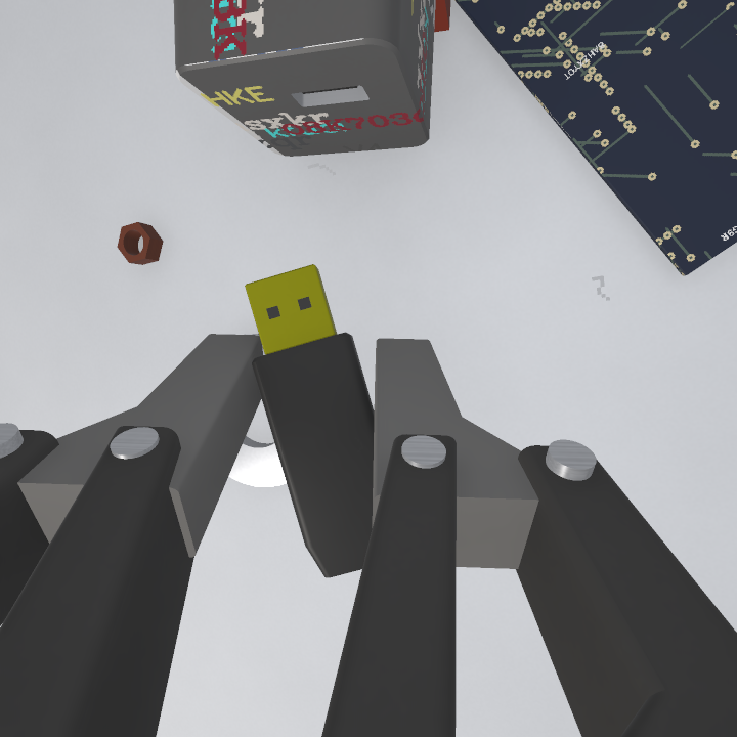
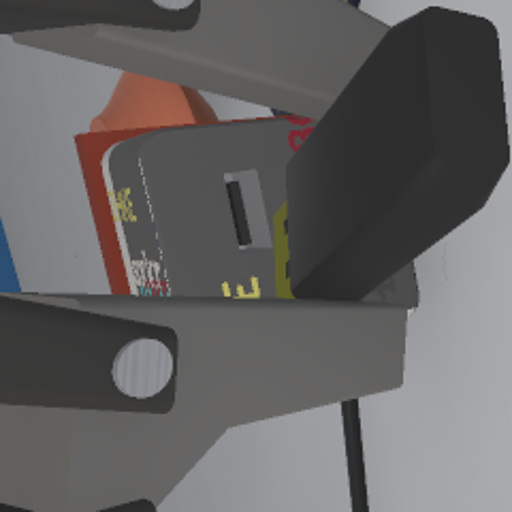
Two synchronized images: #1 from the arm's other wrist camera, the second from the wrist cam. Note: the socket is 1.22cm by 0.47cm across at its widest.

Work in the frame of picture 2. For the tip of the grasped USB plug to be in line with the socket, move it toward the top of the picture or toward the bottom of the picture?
up
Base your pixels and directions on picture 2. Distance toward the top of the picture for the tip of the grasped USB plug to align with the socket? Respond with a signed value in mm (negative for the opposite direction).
6.8
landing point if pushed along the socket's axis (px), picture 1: (283, 84)
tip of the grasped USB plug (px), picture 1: (282, 276)
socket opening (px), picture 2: (248, 212)
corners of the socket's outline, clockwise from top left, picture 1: (290, 93), (361, 85), (370, 99), (302, 107)
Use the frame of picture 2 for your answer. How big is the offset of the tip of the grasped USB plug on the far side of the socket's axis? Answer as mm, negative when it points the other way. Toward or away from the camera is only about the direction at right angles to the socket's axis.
-4.1
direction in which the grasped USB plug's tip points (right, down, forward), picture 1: [-0.27, -0.96, -0.04]
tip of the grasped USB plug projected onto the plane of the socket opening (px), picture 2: (220, 257)
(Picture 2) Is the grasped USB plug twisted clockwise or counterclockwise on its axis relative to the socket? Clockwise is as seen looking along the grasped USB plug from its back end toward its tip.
clockwise
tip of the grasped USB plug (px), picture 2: (293, 262)
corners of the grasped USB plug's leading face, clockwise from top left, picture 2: (272, 215), (310, 218), (314, 310), (275, 309)
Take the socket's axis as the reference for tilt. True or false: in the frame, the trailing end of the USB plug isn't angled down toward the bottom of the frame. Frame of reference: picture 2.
True
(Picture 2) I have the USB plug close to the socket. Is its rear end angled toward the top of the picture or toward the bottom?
Top
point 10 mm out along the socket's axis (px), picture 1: (329, 160)
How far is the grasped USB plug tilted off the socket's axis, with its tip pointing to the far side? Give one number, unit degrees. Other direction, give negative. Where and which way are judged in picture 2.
3.4
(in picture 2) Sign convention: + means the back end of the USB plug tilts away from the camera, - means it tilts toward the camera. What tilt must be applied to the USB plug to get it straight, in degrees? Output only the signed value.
+3.4
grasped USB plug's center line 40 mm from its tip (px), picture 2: (420, 134)
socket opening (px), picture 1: (330, 96)
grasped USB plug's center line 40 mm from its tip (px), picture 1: (348, 504)
